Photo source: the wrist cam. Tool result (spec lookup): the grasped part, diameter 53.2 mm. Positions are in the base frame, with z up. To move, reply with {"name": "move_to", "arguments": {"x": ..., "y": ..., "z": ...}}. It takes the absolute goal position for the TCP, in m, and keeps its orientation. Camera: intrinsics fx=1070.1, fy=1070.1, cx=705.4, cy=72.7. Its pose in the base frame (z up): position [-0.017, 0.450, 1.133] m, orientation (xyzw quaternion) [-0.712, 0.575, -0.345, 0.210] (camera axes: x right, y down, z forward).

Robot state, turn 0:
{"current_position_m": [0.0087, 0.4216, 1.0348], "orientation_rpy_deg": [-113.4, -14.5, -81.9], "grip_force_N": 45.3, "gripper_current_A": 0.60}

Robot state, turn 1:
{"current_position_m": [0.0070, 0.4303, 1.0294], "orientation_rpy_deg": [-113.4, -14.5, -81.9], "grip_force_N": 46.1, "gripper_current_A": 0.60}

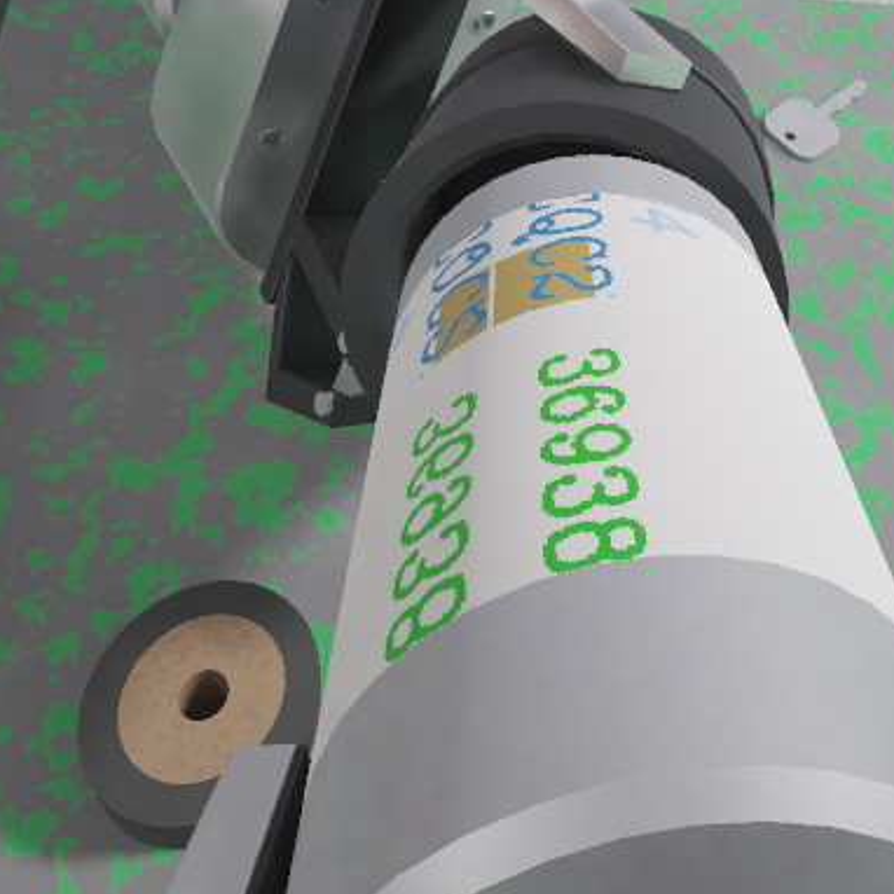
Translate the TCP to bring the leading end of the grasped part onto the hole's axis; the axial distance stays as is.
{"name": "move_to", "arguments": {"x": 0.0036, "y": 0.4327, "z": 1.0232}}
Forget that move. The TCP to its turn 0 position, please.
{"name": "move_to", "arguments": {"x": 0.0087, "y": 0.4216, "z": 1.0348}}
